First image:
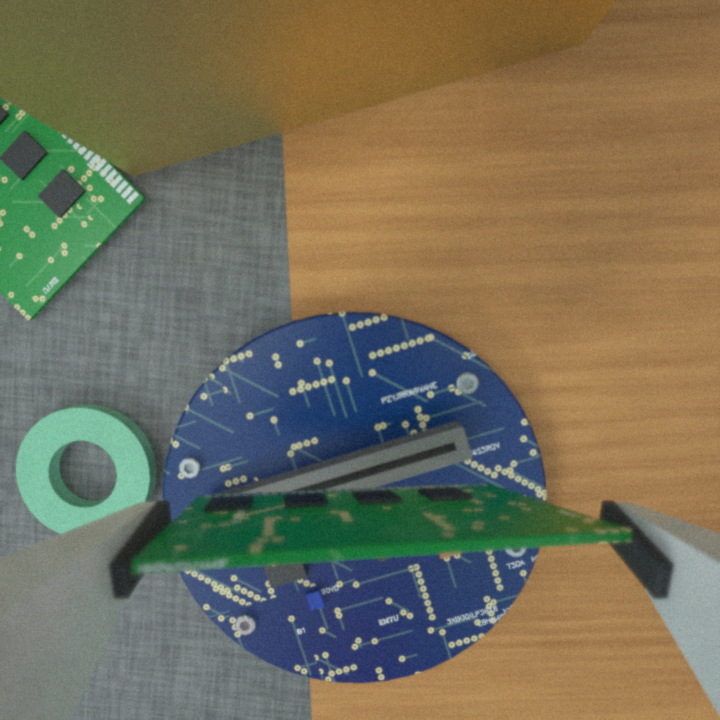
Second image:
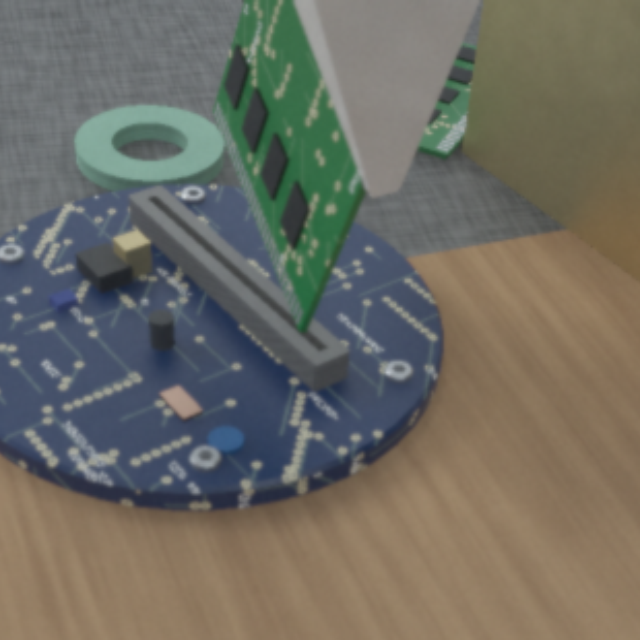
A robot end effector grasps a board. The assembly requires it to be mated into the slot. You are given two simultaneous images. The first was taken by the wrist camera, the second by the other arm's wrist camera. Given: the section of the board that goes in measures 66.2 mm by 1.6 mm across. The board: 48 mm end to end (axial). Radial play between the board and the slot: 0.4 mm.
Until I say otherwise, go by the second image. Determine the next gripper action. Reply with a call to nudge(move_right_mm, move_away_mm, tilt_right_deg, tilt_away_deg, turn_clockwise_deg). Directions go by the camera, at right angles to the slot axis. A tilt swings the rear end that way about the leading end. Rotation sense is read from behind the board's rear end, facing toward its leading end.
nudge(-5.0, 4.0, -14, 7, -17)
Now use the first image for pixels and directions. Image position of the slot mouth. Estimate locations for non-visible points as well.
(332, 482)
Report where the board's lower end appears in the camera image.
(350, 492)
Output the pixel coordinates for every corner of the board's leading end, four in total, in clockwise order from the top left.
(205, 494), (482, 483), (483, 490), (205, 502)
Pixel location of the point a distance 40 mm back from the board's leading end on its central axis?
(391, 535)
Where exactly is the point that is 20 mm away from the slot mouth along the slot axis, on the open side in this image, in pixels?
(326, 514)
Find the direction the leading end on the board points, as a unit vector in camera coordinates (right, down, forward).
[-0.16, 0.12, 0.98]
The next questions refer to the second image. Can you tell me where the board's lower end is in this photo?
(256, 215)
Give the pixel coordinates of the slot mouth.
(232, 268)
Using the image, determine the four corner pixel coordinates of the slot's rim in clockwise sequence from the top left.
(148, 199), (157, 196), (327, 346), (317, 350)
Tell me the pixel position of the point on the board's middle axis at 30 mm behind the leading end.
(298, 95)
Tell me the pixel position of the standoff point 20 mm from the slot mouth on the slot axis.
(232, 187)
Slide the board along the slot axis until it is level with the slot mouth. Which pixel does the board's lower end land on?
(255, 279)
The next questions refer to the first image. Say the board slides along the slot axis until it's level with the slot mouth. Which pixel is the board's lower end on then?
(353, 469)
